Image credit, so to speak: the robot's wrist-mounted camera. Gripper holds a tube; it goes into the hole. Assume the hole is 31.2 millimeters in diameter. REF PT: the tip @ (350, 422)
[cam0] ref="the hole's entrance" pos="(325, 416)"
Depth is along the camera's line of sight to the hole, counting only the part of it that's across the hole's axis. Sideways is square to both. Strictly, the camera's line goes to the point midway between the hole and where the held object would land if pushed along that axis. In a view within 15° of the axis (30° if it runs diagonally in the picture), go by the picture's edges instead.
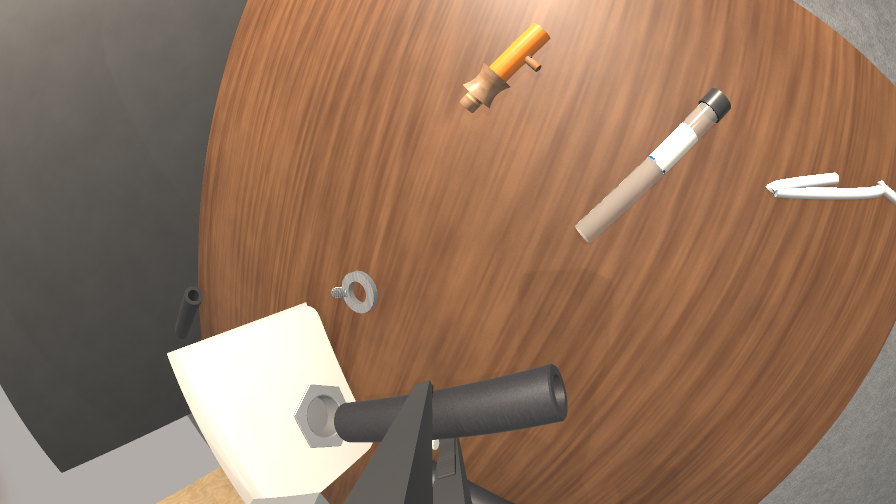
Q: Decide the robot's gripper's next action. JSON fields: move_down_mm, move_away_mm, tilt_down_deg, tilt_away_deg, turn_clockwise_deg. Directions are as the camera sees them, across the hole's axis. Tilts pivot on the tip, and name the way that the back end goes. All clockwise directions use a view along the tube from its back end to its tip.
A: {"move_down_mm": -3.1, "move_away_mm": -1.8, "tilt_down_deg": 4, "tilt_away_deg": -1, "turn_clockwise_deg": 0}
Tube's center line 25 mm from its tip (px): (376, 420)
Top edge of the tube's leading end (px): (349, 402)
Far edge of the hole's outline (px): (342, 417)
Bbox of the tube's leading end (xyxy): [334, 402, 365, 442]
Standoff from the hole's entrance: 26 mm
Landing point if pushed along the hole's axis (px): (327, 420)
